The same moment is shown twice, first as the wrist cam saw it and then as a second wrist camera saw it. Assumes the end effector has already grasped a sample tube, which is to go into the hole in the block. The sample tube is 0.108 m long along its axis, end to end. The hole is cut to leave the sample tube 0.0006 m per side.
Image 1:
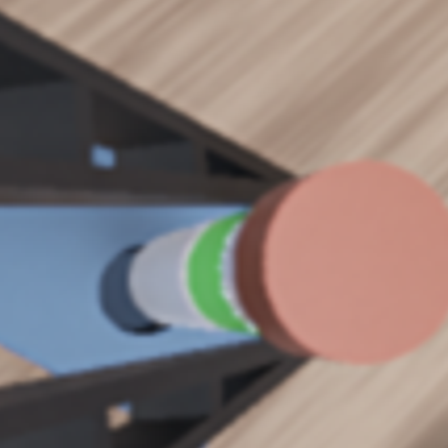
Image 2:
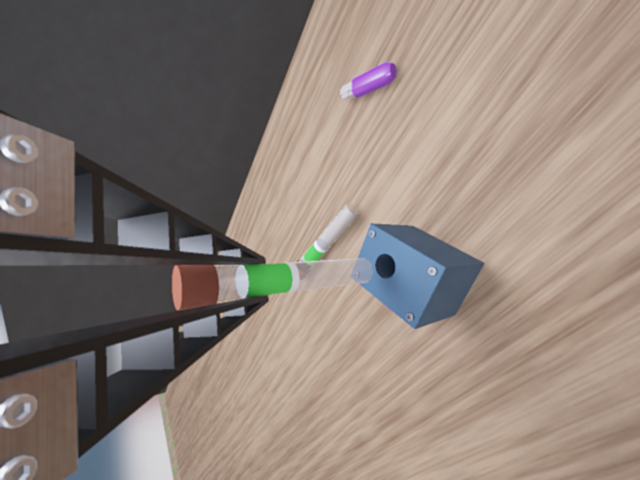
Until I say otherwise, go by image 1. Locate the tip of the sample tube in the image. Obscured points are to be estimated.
(176, 278)
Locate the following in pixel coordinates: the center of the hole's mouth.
(145, 289)
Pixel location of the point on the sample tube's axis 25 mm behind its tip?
(202, 276)
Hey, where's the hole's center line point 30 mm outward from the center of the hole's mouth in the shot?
(158, 289)
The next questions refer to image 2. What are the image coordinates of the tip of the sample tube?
(365, 270)
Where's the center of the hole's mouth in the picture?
(385, 266)
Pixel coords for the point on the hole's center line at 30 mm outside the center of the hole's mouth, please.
(353, 269)
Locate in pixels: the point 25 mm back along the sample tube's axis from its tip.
(334, 273)
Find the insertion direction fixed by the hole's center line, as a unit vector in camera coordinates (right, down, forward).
[0.77, -0.01, 0.64]
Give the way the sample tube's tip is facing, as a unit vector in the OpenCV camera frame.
[0.81, -0.01, 0.59]
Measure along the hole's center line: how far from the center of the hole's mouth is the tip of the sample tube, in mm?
15 mm
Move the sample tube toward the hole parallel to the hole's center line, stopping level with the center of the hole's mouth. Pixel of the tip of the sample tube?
(380, 268)
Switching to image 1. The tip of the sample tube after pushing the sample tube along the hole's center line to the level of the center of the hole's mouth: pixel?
(168, 279)
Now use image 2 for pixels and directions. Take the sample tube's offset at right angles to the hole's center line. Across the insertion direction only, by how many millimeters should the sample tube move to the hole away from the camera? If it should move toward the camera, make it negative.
-4 mm
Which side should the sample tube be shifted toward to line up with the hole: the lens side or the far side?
the lens side
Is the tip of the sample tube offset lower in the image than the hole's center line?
Yes
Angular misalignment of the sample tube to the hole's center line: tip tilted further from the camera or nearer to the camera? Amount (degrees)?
3.8° nearer
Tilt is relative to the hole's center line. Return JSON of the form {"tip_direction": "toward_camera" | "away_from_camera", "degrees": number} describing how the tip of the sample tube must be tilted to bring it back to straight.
{"tip_direction": "away_from_camera", "degrees": 3.8}
